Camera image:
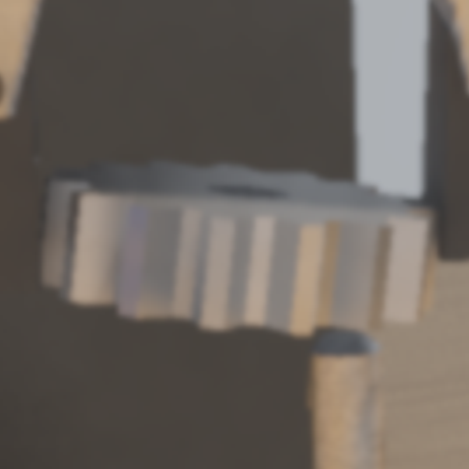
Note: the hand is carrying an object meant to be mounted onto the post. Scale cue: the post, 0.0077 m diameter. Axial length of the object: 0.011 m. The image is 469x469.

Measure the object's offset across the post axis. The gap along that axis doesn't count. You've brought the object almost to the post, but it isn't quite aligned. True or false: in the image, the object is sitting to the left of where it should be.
True

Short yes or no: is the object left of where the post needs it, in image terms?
Yes

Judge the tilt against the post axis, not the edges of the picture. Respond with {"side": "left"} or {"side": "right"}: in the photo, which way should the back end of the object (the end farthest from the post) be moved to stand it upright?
{"side": "left"}
